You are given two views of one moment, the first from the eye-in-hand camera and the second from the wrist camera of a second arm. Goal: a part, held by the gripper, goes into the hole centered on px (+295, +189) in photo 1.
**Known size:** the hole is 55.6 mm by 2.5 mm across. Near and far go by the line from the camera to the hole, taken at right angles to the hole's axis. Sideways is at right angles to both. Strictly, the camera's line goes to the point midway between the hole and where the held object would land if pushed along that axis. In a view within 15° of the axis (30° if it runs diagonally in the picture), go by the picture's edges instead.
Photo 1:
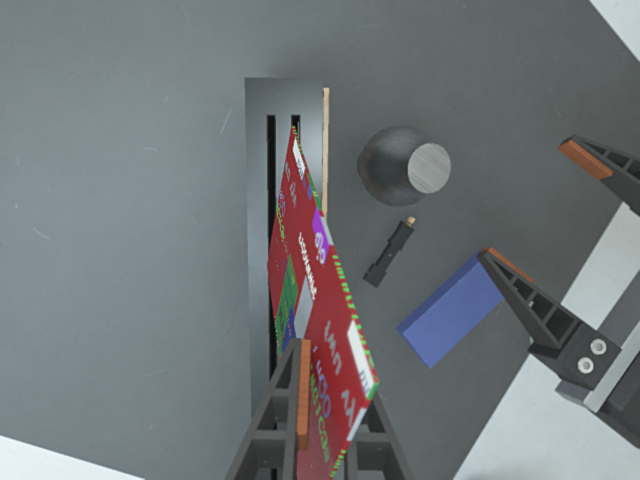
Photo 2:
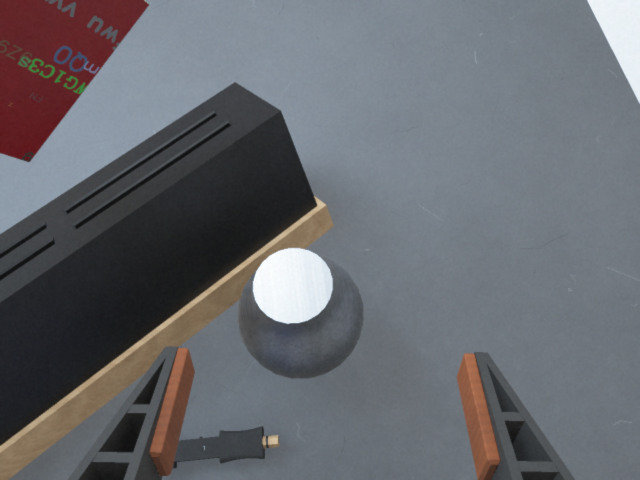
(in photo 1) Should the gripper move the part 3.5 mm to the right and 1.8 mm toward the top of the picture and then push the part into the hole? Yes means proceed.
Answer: No. Tilt the part's back end 11° to the left and 28° toward the top of the picture, pivoting on its leading end. Roll it 9° anticlockwise, as seen from its back end. Then make that move, and slide it straight in.

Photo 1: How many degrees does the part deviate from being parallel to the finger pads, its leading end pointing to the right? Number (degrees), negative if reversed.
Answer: -12

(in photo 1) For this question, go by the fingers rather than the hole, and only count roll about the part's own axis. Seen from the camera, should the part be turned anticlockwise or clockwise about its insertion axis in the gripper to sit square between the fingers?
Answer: Anticlockwise

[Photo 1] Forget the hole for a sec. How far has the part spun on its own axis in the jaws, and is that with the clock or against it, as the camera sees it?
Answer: 12 degrees with the clock
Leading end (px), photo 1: (278, 203)
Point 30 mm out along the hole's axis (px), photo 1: (289, 197)
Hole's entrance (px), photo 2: (155, 172)
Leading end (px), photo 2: (86, 86)
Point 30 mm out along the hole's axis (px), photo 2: (98, 88)
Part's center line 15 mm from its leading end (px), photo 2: (32, 59)
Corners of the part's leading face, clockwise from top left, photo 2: (145, 7), (146, 9), (32, 158), (31, 156)
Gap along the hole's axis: 30.6 mm
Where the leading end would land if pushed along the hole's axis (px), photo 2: (145, 171)
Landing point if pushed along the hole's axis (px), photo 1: (286, 194)
